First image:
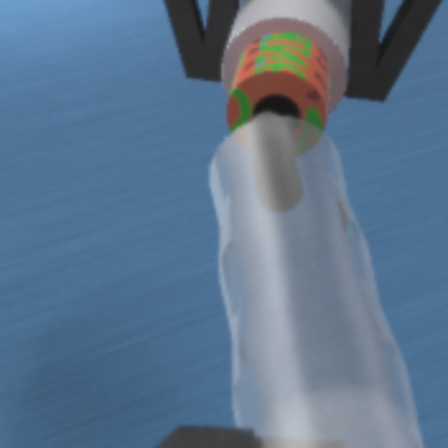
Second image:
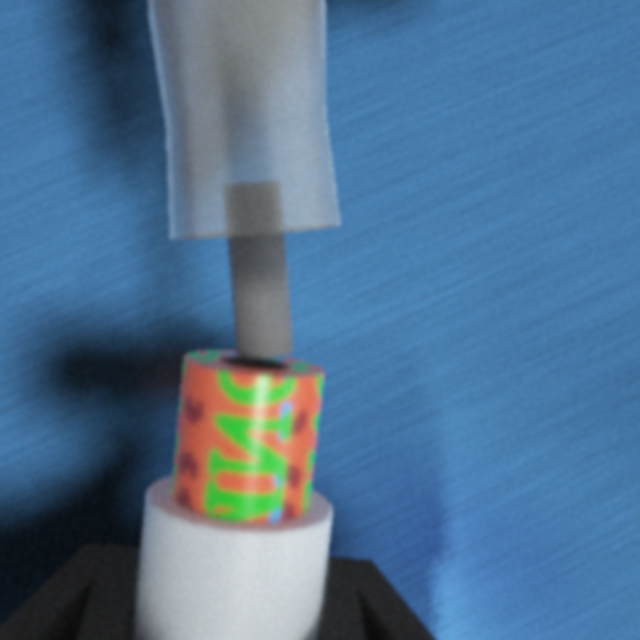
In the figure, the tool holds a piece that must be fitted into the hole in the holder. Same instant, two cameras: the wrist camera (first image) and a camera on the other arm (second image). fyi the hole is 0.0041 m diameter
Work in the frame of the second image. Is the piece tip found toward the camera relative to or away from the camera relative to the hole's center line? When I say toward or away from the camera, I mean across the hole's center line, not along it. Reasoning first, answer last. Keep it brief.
The second image: tip at [265, 353], hole at [254, 363]
The first image: tip at [267, 130], hole at [276, 116]
Let g be the gap along the axis, d the offset away from the second image's camera, and s the offset to the right in the second image
s ≈ 0.6 mm
In the second image it looks 0.7 mm out along the axis: 0.99 g + 0.17 d = 0.7
In the first image it looks 1.4 mm out along the axis: 0.45 g + 0.89 d + 0.03 s = 1.4
Solving: g = 0.5 mm, d = 1.3 mm
So: Away
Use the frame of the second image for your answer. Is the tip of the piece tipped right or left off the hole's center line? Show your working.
Tip at [265, 353]
10 mm back along its center line: [252, 194]
If it were straight, that would be at [282, 195]
The difference has a component of 29.9 px left
At about 16.16 px/mm, that's 29.9 / 16.16 = 1.9 mm
Its tail end leans asin(1.9 / 10) = 11° that way, so its tip points right
So: Right
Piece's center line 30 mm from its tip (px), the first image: [312, 349]
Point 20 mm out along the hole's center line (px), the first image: [252, 240]
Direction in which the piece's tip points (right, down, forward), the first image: [-0.22, -0.47, 0.86]
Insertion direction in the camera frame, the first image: [-0.04, -0.46, 0.89]
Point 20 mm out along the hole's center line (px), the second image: [289, 31]
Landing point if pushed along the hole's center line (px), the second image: [264, 360]
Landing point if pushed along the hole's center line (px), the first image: [267, 127]
